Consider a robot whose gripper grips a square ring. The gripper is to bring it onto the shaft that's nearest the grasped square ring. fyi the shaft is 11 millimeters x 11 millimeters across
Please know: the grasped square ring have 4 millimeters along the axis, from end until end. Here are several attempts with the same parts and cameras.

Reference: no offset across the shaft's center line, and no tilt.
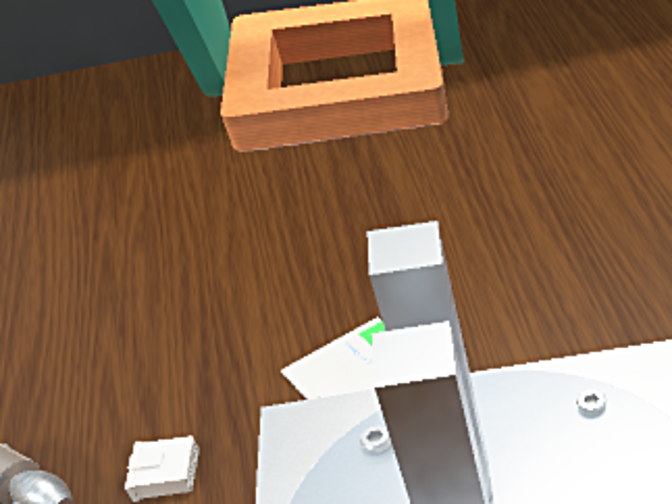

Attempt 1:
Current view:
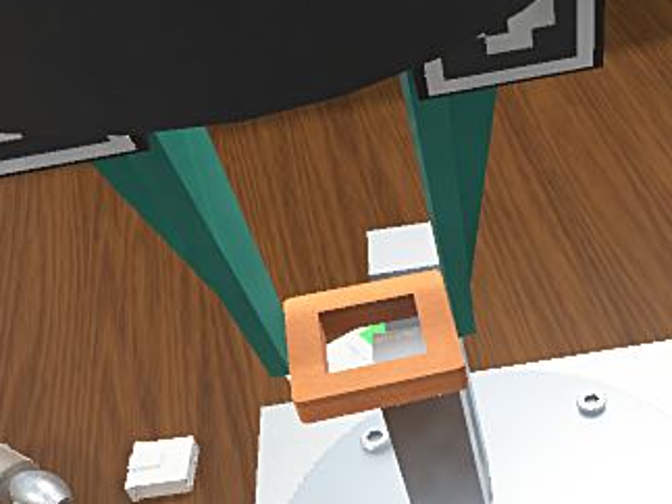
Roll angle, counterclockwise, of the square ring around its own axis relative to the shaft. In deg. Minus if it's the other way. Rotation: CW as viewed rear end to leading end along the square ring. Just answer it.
5

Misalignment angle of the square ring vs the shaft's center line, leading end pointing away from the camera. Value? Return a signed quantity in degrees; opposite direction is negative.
-2
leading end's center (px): (377, 355)

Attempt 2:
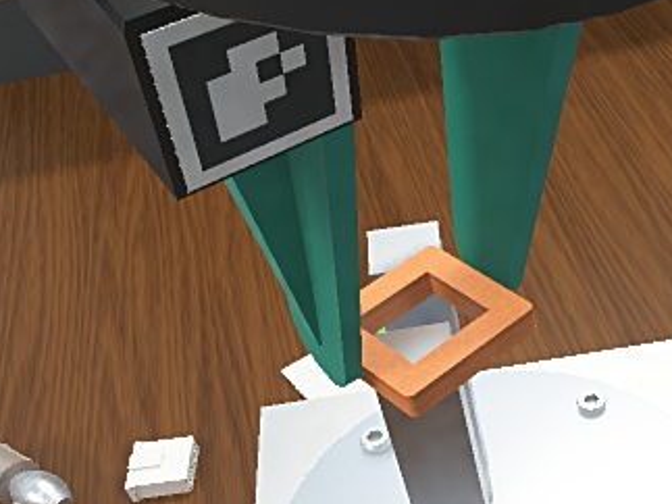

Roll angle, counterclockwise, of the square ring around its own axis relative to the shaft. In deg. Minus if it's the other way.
36
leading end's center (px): (427, 338)
